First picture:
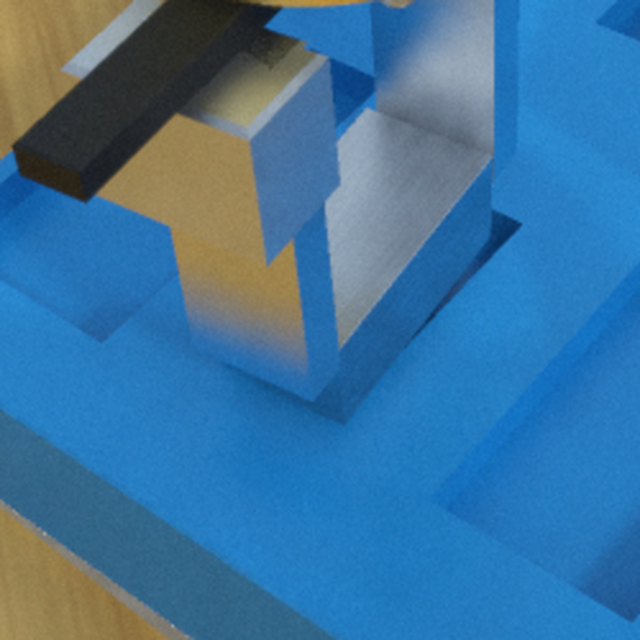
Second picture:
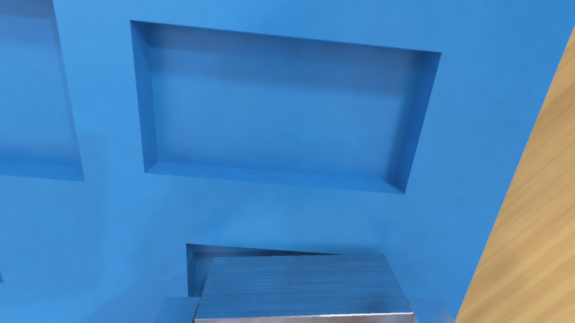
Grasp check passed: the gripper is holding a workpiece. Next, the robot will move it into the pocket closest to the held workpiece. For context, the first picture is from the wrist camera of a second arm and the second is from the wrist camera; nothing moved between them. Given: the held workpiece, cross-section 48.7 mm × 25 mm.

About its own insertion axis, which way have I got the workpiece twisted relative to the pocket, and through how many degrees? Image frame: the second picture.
Counterclockwise, through 5 degrees.
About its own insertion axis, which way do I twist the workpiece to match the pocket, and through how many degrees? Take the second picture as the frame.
Clockwise, through 5 degrees.
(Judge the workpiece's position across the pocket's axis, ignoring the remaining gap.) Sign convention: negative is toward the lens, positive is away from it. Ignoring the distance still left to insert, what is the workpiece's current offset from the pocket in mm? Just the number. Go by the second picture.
-0.8
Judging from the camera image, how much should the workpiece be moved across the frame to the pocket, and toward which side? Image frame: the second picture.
9.3 mm toward the left
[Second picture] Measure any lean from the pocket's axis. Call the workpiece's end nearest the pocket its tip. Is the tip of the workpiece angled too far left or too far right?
Too far left
